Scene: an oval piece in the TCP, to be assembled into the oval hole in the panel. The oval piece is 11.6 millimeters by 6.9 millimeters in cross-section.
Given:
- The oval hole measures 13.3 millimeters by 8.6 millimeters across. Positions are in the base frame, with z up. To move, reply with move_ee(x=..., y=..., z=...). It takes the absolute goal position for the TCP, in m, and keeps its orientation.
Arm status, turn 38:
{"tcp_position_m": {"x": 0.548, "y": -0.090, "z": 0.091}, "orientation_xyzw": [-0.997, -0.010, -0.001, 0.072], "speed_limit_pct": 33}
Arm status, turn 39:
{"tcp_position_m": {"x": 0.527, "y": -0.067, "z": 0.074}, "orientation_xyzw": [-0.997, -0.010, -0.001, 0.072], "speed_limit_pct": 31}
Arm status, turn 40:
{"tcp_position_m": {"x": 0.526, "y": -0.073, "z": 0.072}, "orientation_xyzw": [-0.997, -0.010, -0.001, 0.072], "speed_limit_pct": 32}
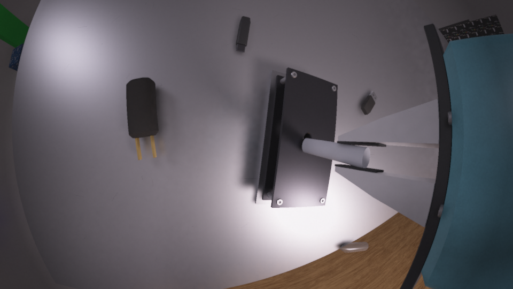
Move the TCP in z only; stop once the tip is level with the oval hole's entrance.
move_ee(x=0.526, y=-0.073, z=0.069)
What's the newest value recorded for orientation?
[-0.997, -0.010, -0.001, 0.072]
